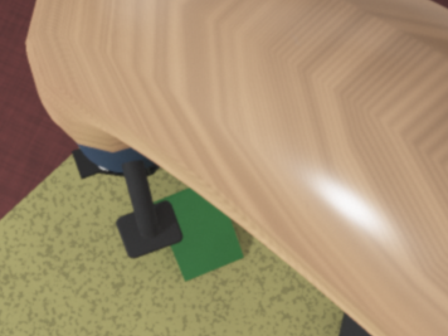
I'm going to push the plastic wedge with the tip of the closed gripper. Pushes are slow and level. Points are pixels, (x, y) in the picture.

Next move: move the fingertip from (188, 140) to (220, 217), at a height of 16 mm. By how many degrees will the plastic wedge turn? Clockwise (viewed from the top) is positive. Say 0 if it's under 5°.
21

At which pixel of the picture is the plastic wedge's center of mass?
(195, 222)

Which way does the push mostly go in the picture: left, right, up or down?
down
